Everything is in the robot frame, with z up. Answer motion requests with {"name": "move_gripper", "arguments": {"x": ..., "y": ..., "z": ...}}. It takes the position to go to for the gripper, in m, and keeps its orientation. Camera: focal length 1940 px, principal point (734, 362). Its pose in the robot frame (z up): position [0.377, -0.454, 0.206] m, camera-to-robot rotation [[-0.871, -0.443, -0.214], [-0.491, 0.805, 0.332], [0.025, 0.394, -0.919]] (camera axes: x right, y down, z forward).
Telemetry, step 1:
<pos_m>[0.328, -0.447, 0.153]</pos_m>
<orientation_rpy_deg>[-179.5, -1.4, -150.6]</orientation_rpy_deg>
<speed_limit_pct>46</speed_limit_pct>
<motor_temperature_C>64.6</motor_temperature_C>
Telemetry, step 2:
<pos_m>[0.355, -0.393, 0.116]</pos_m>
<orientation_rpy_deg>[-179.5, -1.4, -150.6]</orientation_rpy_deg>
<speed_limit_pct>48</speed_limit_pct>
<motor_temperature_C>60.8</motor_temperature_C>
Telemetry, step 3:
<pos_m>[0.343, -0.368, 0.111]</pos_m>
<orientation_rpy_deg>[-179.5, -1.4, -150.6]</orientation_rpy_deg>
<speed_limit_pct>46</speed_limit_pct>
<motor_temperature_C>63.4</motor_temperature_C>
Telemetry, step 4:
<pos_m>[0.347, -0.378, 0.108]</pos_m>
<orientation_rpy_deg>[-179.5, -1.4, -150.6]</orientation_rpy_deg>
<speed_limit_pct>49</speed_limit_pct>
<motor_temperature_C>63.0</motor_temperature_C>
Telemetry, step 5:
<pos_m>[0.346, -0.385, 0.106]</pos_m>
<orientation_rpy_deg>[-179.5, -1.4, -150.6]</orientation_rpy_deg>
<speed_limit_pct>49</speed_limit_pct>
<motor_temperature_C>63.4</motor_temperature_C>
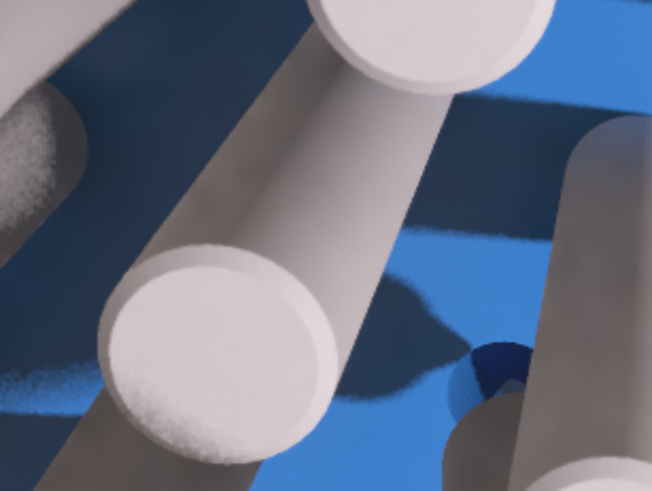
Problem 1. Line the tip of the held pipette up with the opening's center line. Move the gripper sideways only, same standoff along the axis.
{"name": "move_gripper", "arguments": {"x": 0.345, "y": -0.380, "z": 0.106}}

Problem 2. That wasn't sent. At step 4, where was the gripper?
[0.347, -0.378, 0.108]

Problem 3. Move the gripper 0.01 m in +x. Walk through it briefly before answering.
Now at [0.346, -0.385, 0.106]
Move by [0.010, 0.000, 0.000]
x: 0.346 + 0.010 = 0.356
y: -0.385 + 0.000 = -0.385
z: 0.106 + 0.000 = 0.106
Answer: {"name": "move_gripper", "arguments": {"x": 0.356, "y": -0.385, "z": 0.106}}
